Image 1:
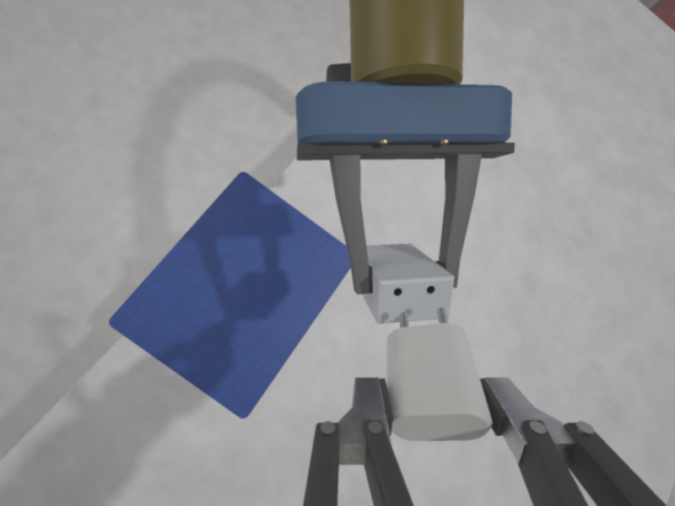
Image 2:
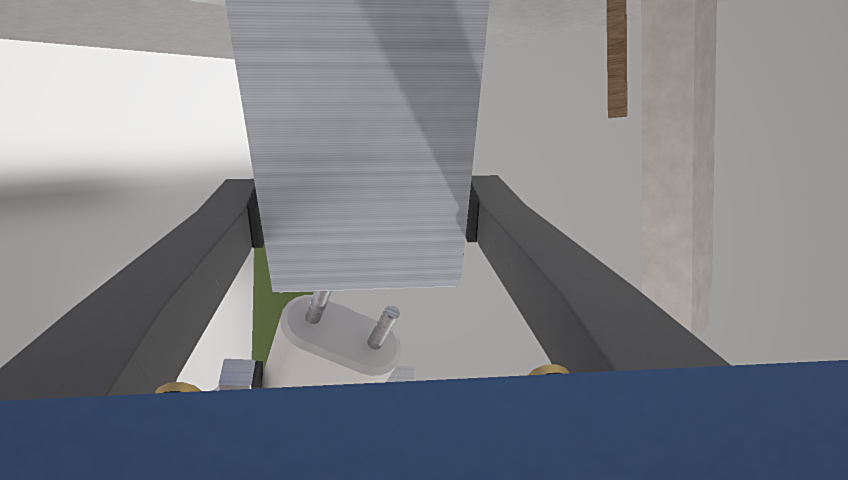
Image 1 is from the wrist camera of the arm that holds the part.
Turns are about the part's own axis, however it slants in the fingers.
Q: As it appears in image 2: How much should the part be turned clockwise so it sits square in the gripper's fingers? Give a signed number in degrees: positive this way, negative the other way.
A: -17
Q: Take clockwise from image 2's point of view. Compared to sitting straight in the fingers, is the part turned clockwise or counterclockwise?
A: Clockwise
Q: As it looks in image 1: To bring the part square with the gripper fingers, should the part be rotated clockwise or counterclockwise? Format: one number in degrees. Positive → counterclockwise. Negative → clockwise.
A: -17
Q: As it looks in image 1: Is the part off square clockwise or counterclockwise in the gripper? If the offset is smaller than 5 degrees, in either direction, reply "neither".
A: Counterclockwise
